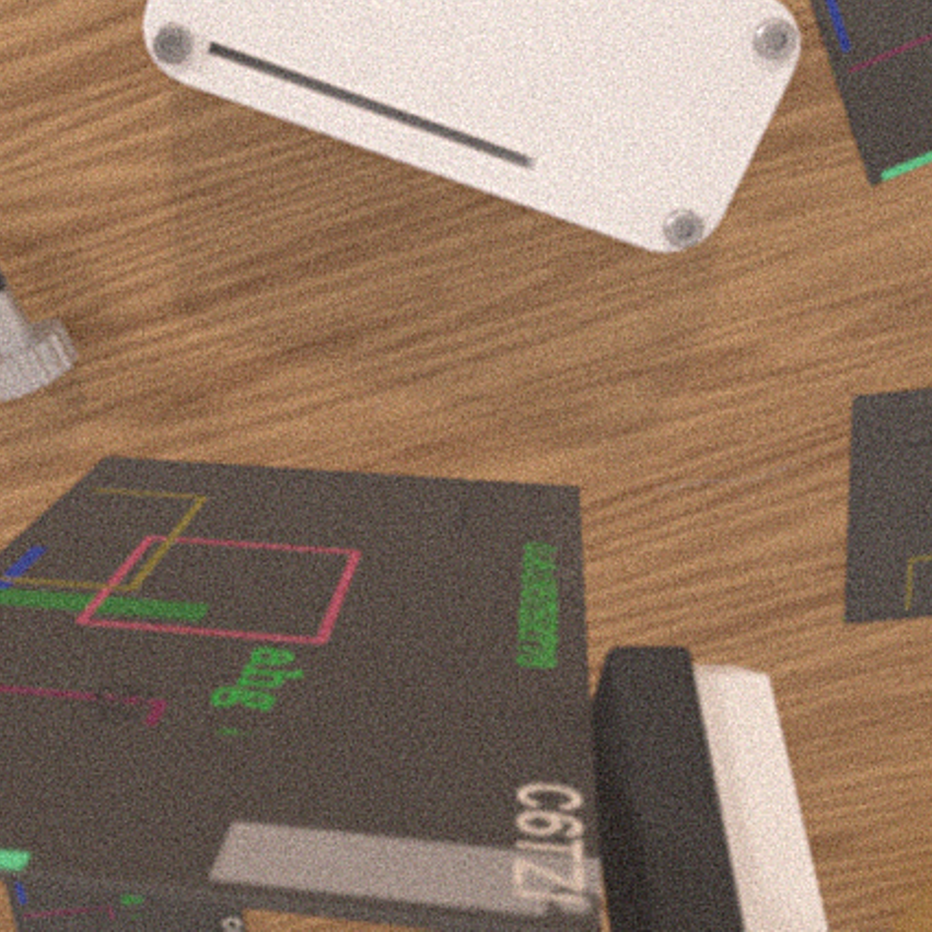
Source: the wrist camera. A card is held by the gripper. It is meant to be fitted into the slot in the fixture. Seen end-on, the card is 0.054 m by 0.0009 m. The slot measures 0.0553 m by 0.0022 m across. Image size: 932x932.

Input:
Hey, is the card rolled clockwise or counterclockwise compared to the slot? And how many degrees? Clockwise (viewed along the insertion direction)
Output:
20° counterclockwise
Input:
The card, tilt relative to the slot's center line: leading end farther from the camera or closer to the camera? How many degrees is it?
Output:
12° farther
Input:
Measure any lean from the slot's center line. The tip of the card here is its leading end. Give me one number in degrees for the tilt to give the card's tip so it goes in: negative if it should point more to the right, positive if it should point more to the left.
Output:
+8°
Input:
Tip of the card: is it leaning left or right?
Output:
Right.
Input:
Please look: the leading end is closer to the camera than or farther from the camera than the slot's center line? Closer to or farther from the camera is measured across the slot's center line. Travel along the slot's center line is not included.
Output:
Farther
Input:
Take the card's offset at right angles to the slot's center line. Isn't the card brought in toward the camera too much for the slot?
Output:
No
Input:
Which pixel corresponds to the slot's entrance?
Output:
(374, 107)
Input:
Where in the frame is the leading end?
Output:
(336, 473)
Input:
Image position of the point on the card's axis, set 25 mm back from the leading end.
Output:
(299, 545)
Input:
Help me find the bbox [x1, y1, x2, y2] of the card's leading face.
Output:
[117, 456, 566, 492]
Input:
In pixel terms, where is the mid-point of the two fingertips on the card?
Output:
(208, 688)
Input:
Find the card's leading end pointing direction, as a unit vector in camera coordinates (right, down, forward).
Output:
[0.17, -0.19, 0.97]
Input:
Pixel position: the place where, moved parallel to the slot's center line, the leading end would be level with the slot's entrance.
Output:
(325, 248)
